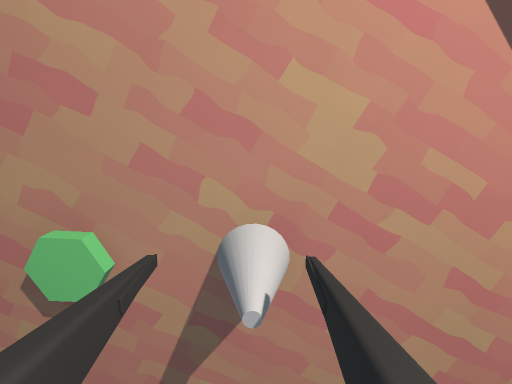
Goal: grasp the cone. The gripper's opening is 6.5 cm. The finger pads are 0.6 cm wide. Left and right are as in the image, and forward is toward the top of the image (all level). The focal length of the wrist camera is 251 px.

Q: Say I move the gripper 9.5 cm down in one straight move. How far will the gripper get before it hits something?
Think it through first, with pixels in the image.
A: Path of the gripper's tip: [231, 260] to [242, 201]
Height above the table: 6.2 cm to -3.3 cm
After 6.2 cm, a finger hits the table at [190, 210].
Answer: About 6.2 cm

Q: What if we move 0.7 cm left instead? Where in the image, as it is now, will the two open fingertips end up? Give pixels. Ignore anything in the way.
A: [140, 259] and [288, 261]

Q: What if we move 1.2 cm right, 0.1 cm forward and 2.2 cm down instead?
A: [196, 237] and [320, 238]
